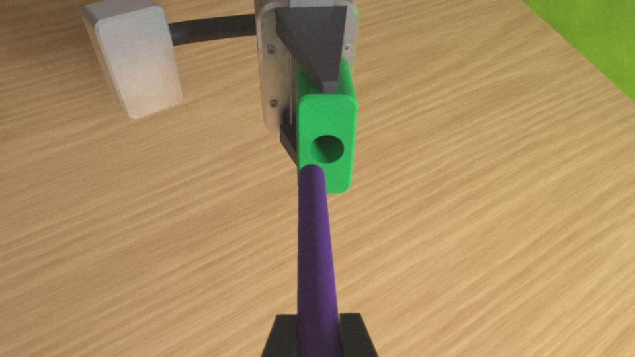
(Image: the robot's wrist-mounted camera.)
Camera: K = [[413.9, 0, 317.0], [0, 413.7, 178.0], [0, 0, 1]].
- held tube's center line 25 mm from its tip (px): (313, 210)
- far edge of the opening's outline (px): (327, 163)

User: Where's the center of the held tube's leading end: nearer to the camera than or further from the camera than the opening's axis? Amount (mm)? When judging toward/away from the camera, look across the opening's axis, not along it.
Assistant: 0.1 mm further

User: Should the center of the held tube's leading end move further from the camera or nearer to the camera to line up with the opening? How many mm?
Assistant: 0.1 mm nearer

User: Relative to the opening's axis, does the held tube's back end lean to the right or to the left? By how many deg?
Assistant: 1 deg right

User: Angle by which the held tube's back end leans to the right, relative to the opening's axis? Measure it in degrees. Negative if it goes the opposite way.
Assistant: +1
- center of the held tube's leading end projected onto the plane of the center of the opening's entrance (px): (311, 150)
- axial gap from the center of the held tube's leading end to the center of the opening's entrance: 18.4 mm
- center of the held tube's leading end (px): (311, 175)
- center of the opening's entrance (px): (326, 149)

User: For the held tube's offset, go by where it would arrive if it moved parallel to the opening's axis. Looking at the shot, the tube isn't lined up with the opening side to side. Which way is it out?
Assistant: Left

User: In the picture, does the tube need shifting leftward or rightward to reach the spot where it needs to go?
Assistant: It needs shifting rightward.
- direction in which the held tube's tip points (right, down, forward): [-0.03, -0.51, 0.86]

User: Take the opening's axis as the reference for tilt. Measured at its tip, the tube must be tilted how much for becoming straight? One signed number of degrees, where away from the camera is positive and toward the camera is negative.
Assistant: -7°

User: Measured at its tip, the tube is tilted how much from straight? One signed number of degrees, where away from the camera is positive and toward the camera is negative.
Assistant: +7°
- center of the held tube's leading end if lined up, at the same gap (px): (328, 174)
